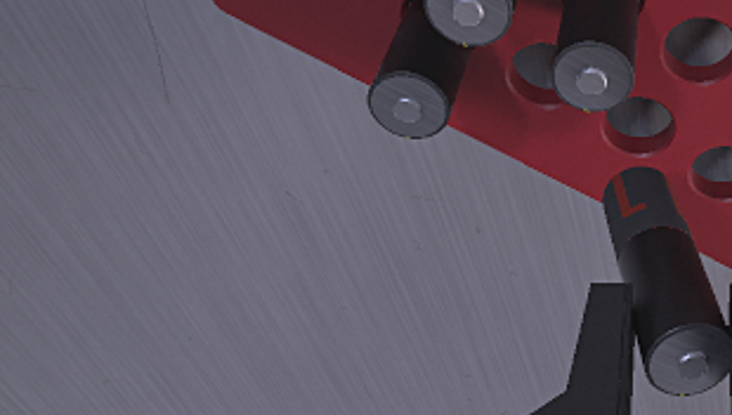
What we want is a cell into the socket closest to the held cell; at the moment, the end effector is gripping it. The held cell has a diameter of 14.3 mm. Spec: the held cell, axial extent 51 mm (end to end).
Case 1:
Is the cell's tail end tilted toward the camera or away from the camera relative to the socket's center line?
Toward
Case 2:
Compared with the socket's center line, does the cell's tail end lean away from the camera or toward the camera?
Toward
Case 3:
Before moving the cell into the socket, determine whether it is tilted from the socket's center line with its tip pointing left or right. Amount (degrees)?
Left, 11 deg
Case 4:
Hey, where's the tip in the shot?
(637, 196)
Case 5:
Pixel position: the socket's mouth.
(638, 127)
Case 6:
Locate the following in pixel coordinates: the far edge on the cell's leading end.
(637, 227)
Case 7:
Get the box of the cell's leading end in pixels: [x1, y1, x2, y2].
[602, 165, 673, 227]
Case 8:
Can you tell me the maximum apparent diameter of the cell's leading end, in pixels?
72 px
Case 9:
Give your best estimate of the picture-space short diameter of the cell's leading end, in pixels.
60 px
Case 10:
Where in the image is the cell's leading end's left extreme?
(602, 198)
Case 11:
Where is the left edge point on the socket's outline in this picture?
(602, 125)
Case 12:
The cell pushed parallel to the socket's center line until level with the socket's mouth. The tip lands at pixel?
(641, 125)
